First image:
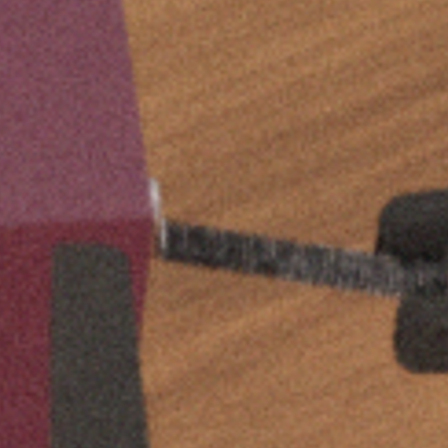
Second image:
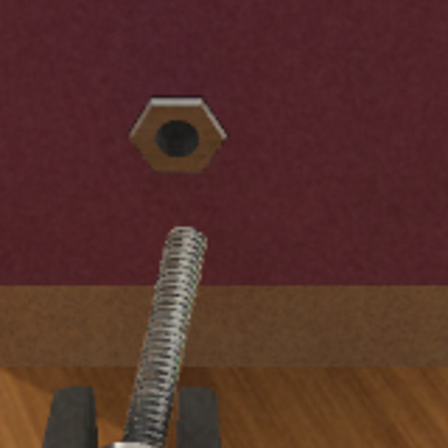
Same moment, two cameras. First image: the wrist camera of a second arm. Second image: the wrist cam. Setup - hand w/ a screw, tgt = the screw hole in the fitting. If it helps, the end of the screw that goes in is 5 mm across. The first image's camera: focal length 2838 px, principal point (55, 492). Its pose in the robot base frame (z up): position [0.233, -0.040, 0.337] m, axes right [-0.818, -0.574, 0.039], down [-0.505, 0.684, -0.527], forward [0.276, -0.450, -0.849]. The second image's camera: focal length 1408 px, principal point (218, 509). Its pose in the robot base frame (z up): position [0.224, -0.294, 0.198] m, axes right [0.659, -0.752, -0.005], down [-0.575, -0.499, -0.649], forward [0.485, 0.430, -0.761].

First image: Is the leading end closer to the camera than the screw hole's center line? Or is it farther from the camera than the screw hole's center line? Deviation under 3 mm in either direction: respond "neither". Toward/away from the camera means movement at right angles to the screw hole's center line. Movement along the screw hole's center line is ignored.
Farther
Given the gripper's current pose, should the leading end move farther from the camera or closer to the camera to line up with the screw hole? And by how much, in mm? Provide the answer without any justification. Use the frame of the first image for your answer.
8 mm closer
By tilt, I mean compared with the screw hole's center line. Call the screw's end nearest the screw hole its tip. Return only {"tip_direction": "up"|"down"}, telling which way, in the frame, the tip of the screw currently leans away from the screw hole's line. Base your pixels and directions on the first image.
{"tip_direction": "up"}
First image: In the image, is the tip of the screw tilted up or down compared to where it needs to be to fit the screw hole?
up
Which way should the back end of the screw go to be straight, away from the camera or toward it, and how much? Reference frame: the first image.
Toward the camera, 2 degrees.
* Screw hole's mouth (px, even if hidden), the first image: (99, 197)
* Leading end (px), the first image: (157, 239)
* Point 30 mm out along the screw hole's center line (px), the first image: (380, 181)
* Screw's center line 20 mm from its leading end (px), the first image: (335, 268)
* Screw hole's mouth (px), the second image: (177, 139)
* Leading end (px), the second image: (187, 239)
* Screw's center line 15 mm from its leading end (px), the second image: (166, 337)
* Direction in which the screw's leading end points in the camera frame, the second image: [0.15, -0.85, 0.51]
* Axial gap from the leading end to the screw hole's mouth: 7 mm
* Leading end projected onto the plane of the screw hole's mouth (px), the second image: (188, 203)
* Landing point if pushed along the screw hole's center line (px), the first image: (93, 243)
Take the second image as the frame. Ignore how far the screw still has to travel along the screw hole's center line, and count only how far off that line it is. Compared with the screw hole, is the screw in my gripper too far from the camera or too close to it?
It's too far from the camera.
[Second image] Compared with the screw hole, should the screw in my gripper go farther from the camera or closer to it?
It should go closer to the camera.
